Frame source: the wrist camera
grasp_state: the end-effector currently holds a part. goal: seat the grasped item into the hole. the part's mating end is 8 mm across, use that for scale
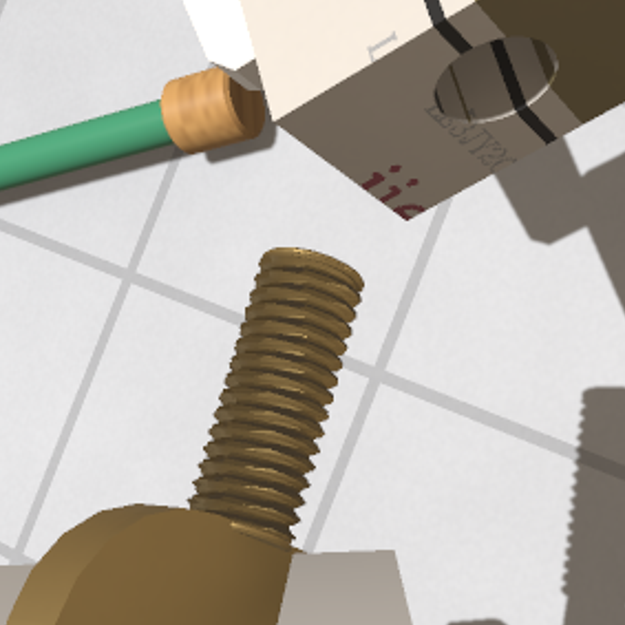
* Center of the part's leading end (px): (314, 269)
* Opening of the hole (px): (496, 81)
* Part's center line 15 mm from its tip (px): (257, 464)
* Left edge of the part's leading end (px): (264, 260)
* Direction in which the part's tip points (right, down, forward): [0.23, -0.93, 0.30]
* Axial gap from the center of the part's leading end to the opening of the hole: 5.5 mm
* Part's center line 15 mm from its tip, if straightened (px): (364, 452)
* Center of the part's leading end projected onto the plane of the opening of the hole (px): (297, 207)
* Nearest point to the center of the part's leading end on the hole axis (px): (519, 144)
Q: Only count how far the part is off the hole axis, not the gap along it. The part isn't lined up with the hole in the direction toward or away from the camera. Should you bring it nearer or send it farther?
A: Nearer
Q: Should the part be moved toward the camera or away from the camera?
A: toward the camera
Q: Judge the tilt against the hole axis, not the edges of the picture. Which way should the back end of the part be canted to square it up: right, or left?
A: It should be canted right.
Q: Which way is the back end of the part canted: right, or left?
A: It's canted left.
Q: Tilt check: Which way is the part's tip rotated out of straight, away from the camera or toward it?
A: The tip is rotated 4° toward the camera.
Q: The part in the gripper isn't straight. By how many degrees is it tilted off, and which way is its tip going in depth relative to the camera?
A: 4°, tip toward the camera
